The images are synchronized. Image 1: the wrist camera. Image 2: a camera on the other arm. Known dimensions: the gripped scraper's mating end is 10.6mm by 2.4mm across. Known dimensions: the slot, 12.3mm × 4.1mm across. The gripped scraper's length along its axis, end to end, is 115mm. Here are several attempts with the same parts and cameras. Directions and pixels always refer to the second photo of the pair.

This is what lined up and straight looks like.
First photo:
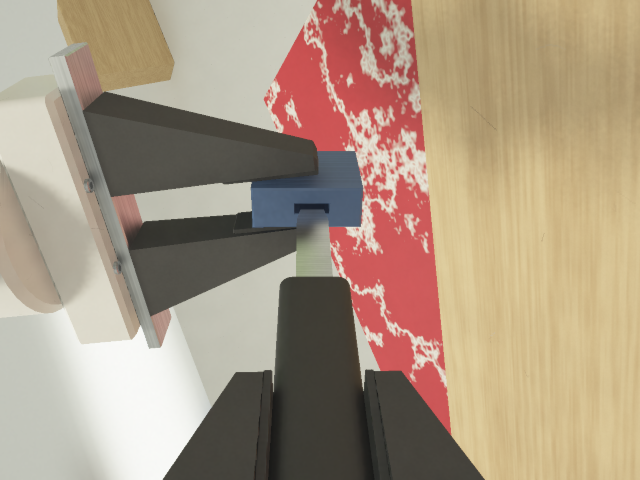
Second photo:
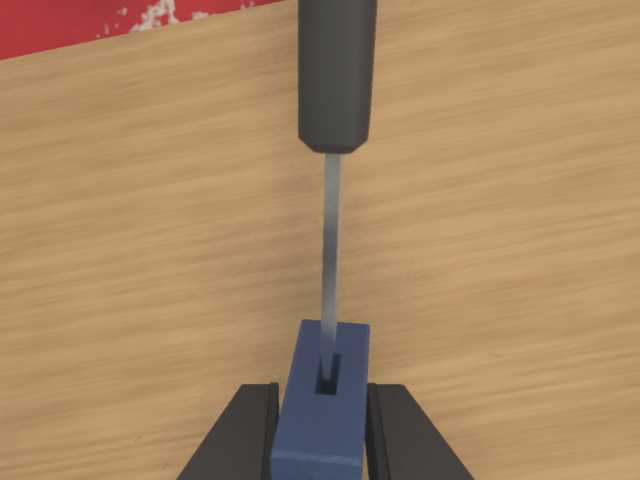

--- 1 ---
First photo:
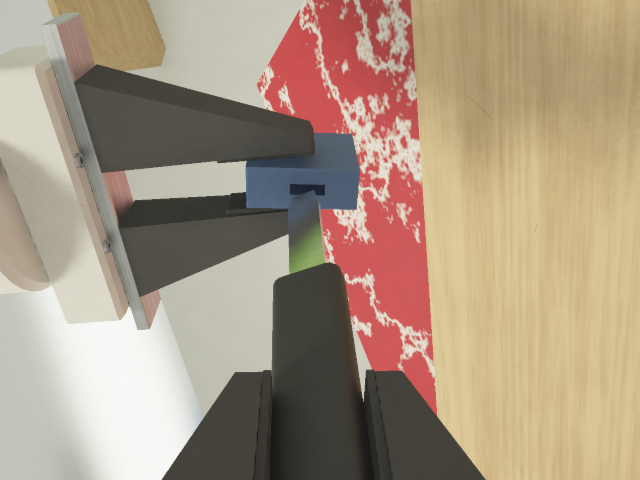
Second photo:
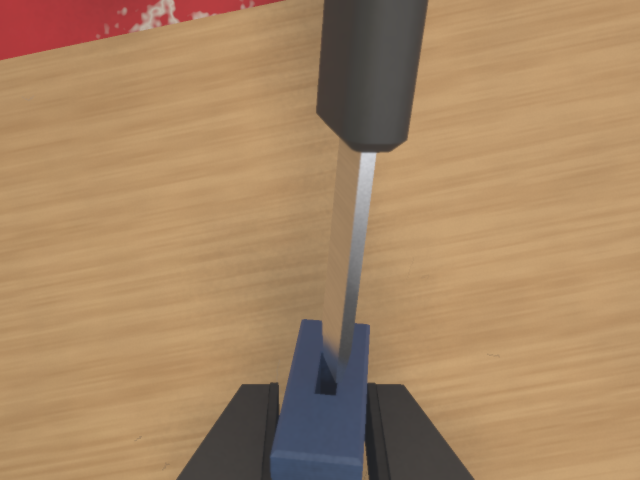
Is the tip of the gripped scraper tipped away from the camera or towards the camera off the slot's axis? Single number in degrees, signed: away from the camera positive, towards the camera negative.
-1.3
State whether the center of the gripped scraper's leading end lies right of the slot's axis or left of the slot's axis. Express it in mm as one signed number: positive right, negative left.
0.8
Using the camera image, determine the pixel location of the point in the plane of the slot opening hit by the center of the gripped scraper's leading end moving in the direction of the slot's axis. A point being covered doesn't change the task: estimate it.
(332, 377)
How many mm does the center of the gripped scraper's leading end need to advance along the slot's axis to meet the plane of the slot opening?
2.2 mm

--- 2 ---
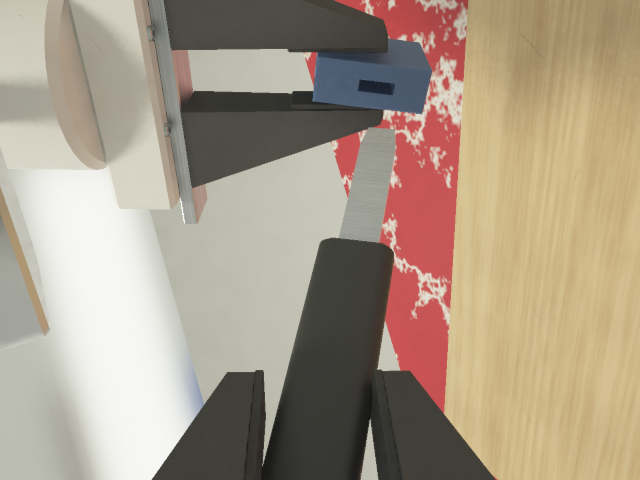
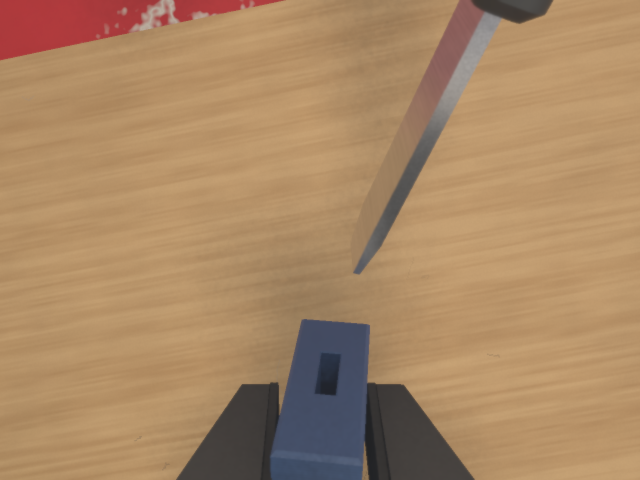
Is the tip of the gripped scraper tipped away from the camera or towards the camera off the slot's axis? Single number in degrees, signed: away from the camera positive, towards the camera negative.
9.8
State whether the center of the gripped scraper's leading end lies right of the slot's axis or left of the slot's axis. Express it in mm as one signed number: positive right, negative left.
4.0
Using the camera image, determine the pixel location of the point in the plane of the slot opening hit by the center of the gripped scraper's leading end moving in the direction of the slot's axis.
(348, 372)
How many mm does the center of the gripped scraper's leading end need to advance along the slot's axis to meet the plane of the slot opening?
26.3 mm

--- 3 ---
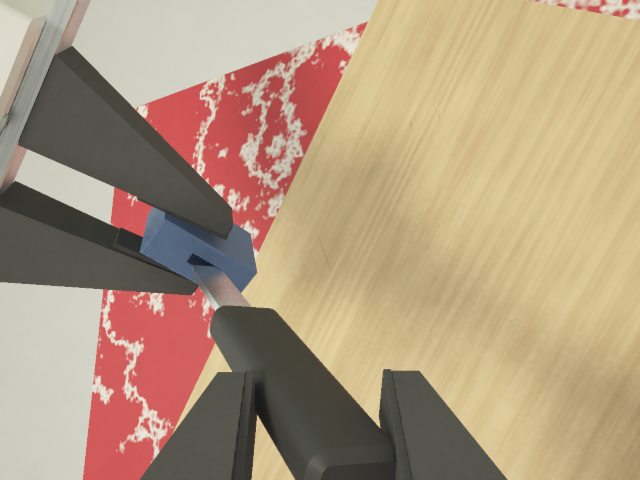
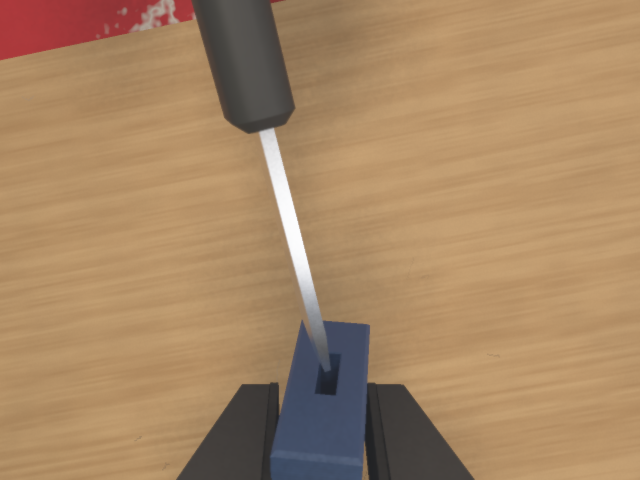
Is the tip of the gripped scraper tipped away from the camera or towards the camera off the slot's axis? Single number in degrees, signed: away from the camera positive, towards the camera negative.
-8.0
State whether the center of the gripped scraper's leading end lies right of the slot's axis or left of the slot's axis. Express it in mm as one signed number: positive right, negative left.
-1.2
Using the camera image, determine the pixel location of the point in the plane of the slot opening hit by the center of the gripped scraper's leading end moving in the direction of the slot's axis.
(322, 375)
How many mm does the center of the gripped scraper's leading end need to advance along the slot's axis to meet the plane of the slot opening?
3.7 mm
